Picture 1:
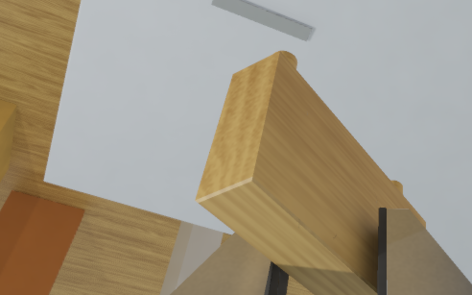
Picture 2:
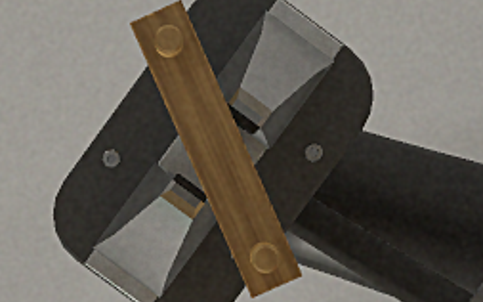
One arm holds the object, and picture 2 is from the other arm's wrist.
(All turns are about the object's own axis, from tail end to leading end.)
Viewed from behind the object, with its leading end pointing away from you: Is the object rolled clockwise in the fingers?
no

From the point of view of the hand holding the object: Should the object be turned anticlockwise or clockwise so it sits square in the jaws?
clockwise

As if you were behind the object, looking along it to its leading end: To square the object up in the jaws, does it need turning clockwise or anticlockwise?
clockwise

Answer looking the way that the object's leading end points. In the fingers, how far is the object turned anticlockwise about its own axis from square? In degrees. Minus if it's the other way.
29.6
